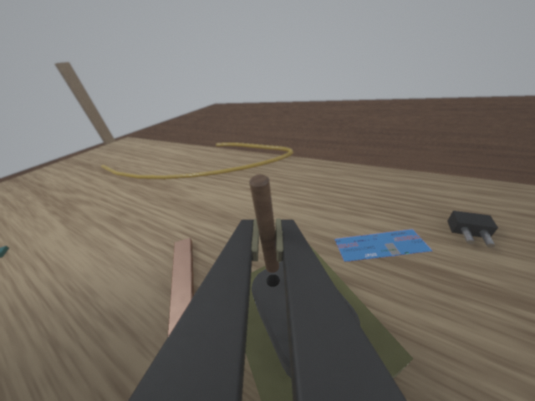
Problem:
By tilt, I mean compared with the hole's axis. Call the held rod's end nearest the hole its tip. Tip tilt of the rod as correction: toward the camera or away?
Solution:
As correction, the tip should be tilted 3° toward the camera.
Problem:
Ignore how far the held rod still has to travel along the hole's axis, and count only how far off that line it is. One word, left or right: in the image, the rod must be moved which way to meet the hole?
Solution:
left
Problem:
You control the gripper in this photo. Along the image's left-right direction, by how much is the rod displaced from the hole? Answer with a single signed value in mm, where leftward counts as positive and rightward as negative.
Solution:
-1.1 mm
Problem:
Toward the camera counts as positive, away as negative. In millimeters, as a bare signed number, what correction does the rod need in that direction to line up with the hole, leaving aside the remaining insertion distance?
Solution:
1.8
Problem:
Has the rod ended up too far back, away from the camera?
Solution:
Yes
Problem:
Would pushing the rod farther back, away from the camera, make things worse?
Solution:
Yes
